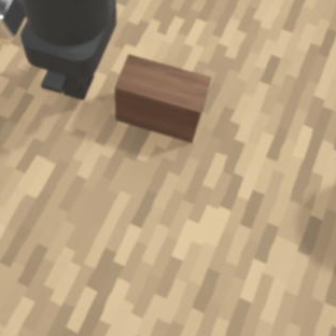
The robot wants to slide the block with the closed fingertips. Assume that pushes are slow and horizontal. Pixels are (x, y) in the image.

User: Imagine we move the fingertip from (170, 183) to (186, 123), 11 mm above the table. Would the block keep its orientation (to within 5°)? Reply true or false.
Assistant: false
